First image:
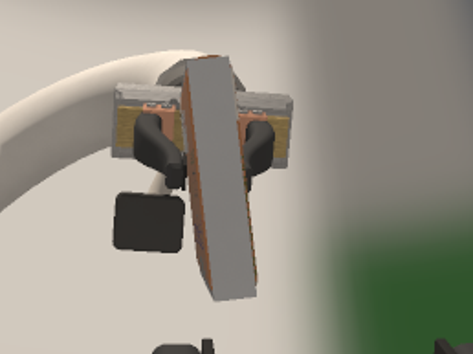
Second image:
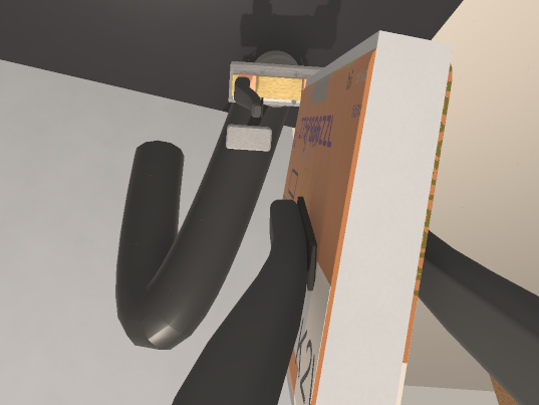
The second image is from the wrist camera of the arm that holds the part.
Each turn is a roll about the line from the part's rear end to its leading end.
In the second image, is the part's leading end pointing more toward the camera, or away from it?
Away
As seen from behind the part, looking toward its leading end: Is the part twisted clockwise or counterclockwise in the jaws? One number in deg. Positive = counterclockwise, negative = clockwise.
-10
